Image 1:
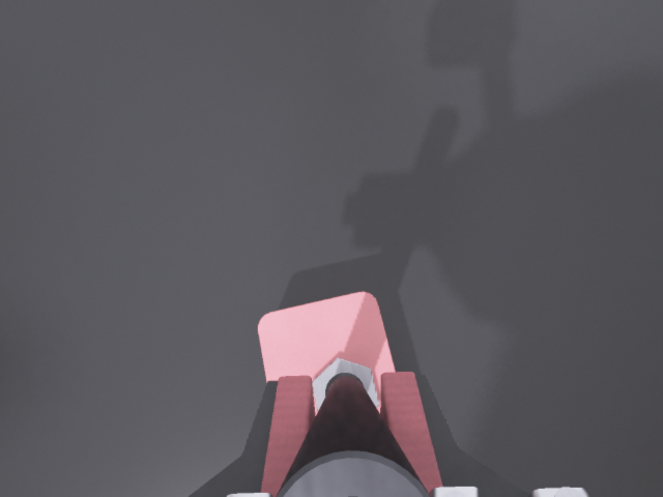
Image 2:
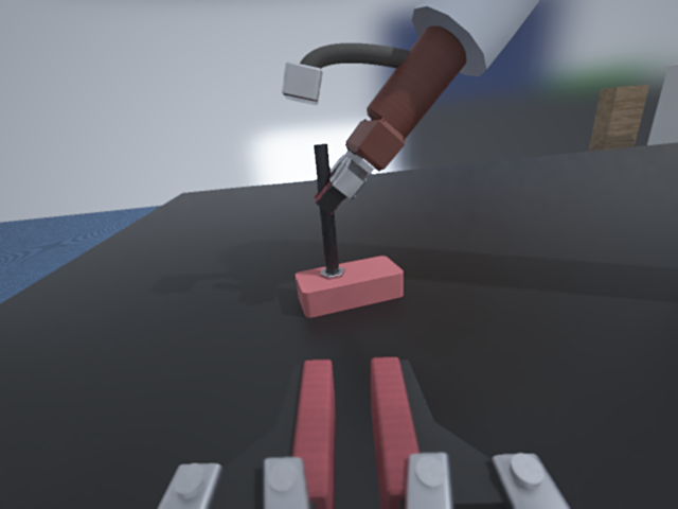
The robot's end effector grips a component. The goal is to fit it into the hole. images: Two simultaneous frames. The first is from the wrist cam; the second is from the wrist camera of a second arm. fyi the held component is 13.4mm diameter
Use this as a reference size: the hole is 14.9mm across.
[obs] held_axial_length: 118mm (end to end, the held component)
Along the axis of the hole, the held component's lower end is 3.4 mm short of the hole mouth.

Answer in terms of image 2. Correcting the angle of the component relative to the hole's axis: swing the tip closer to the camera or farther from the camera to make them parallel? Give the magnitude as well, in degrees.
0°
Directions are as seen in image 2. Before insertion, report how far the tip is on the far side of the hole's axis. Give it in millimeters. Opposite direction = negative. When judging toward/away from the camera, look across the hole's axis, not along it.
0.6
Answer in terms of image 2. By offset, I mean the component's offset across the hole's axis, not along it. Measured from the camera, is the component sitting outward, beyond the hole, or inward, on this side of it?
Outward
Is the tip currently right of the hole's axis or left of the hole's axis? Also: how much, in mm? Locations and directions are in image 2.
Right, 0.3 mm
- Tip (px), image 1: (347, 395)
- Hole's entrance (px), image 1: (345, 393)
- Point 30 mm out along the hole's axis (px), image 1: (346, 402)
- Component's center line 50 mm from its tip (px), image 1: (347, 415)
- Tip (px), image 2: (332, 267)
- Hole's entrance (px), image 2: (332, 270)
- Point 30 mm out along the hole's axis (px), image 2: (329, 242)
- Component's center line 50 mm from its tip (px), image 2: (327, 219)
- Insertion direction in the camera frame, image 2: [0.08, 0.92, 0.38]
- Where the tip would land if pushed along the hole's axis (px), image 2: (332, 270)
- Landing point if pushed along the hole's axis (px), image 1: (346, 394)
